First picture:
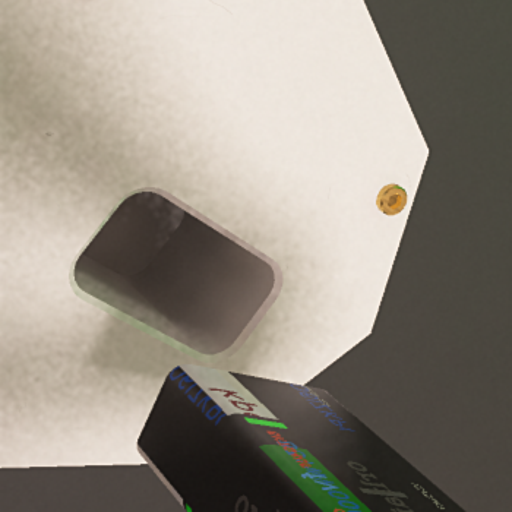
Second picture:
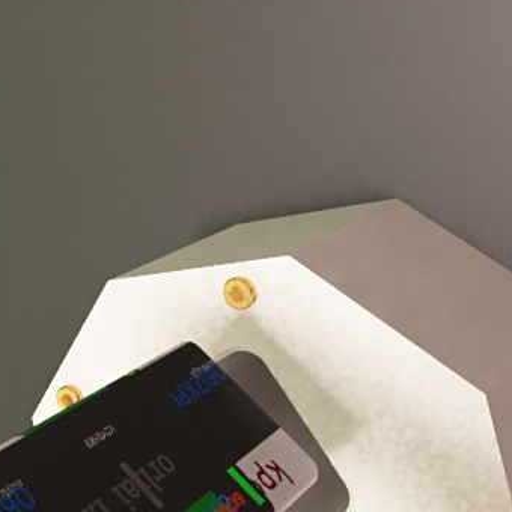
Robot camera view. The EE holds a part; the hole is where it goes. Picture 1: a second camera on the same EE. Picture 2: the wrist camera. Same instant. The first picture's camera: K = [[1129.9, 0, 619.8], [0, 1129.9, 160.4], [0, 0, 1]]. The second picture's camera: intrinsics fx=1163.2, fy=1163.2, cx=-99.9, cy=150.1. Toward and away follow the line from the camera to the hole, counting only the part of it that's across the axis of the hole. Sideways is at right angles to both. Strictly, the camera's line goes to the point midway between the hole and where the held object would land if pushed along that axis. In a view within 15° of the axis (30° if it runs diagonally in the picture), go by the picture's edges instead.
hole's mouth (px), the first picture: x=183, y=278
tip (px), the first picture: x=238, y=421
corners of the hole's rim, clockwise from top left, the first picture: x=140, y=182, x=287, y=275, x=221, y=365, x=63, y=282
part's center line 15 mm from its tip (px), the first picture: x=287, y=470
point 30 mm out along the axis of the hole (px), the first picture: x=270, y=354
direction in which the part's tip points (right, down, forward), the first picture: [-0.67, -0.28, 0.69]
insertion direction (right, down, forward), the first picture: [-0.67, -0.28, 0.69]
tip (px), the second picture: x=226, y=430
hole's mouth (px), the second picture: x=261, y=445
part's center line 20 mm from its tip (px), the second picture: x=163, y=476
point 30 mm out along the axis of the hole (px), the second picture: x=180, y=510
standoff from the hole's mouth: 24 mm
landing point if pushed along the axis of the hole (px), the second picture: x=288, y=383
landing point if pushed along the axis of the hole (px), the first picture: x=172, y=354
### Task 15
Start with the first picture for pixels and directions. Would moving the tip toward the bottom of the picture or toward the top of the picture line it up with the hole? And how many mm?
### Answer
9 mm up
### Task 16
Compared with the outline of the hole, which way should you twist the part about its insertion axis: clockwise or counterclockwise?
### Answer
Twist it clockwise.
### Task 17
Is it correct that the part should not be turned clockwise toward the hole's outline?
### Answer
No
